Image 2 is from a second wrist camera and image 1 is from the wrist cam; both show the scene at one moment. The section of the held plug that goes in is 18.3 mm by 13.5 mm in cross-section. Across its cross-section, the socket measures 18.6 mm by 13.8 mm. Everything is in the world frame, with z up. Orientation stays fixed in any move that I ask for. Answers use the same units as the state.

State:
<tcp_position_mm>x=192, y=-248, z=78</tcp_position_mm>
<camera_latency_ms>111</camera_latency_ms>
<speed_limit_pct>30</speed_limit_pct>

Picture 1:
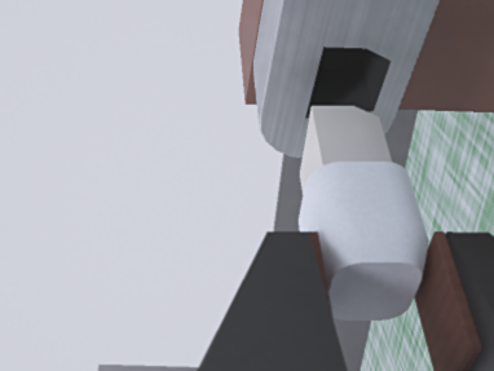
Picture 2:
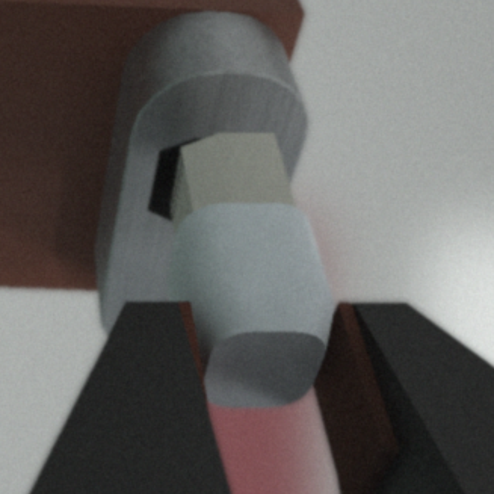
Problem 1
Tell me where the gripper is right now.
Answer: x=192, y=-248, z=78
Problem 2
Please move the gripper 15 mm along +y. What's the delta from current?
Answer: x=0, y=15, z=0
